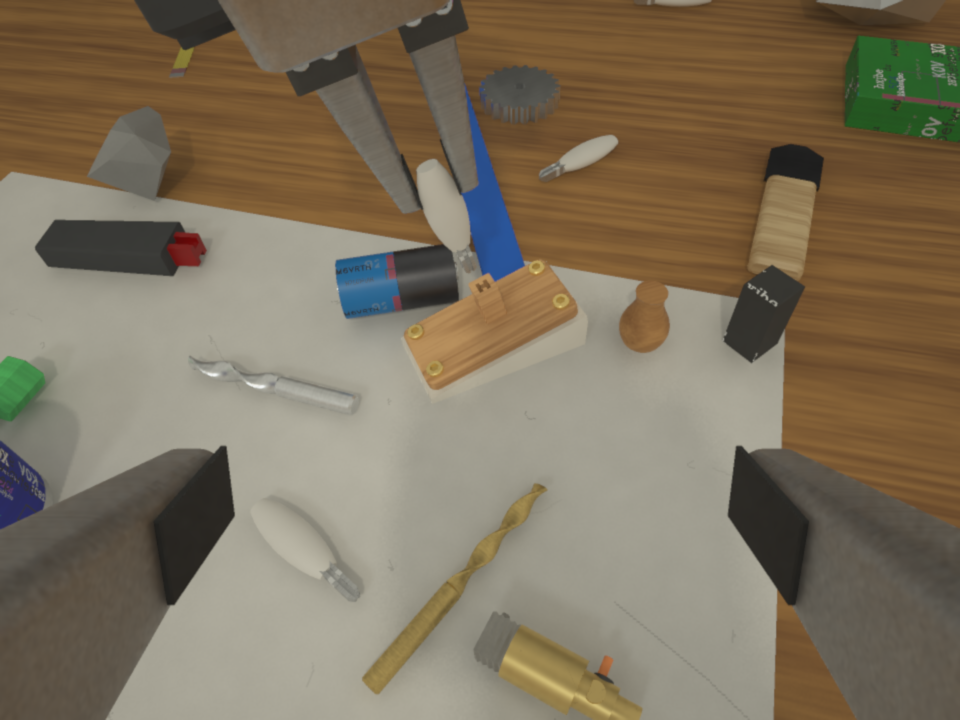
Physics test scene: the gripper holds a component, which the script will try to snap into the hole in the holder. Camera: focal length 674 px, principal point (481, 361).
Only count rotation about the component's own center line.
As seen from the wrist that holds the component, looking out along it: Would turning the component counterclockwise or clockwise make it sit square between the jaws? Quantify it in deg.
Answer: clockwise, 13°
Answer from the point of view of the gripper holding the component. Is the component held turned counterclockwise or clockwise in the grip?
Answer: counterclockwise
